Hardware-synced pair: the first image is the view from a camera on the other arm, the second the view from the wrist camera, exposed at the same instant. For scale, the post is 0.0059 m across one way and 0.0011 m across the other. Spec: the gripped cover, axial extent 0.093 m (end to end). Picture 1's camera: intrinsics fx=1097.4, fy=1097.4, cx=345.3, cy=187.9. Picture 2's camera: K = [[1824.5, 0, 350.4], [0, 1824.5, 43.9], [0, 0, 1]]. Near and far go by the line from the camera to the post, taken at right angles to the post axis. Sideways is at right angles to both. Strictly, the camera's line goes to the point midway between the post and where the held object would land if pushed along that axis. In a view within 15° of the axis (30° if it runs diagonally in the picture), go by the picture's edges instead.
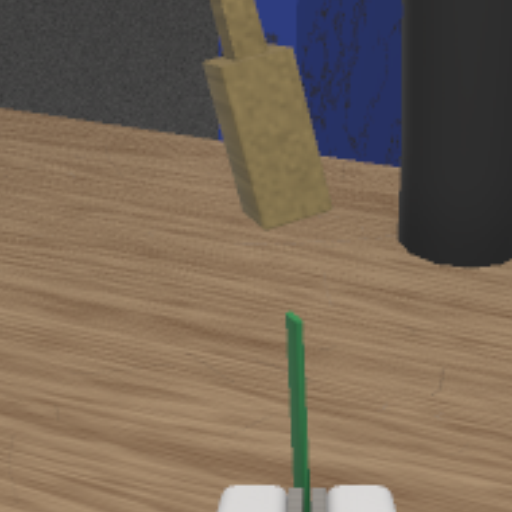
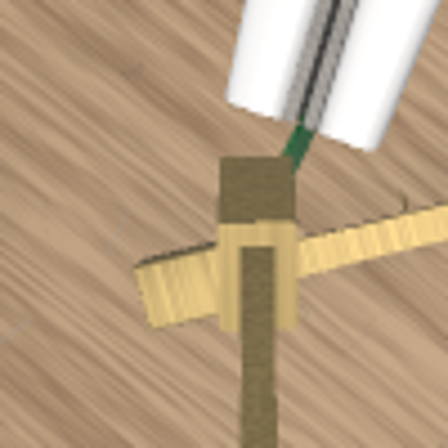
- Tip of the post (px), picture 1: [294, 317]
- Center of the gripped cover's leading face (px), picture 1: [286, 211]
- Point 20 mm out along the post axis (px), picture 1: [288, 181]
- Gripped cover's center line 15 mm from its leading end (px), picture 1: [258, 104]
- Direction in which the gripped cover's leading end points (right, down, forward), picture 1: [0.23, 0.95, 0.22]
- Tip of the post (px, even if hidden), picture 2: [266, 206]
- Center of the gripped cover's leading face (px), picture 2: [257, 205]
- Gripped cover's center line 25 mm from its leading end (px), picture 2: [257, 289]
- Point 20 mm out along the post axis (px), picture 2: [236, 265]
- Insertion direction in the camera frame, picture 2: [0.16, -0.31, 0.94]
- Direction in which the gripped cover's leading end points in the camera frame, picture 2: [-0.05, -0.32, 0.95]
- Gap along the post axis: 17.3 mm
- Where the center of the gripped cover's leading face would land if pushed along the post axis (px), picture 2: [282, 157]
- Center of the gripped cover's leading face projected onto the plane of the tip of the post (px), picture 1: [292, 333]

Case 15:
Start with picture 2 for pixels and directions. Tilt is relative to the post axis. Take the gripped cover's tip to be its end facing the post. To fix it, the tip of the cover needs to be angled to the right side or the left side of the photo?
It needs to be angled to the right side.

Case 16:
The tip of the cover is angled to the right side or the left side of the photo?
It is angled to the left side.

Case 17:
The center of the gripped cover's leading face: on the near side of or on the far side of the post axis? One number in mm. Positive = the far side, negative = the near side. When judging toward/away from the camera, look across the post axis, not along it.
-8.0

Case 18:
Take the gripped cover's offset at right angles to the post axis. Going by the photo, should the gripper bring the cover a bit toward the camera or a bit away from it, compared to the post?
A bit away from the camera, 8.0 mm.

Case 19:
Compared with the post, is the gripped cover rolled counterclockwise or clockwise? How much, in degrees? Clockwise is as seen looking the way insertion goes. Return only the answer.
3° clockwise

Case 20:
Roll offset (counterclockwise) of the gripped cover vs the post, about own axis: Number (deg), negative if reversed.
-3
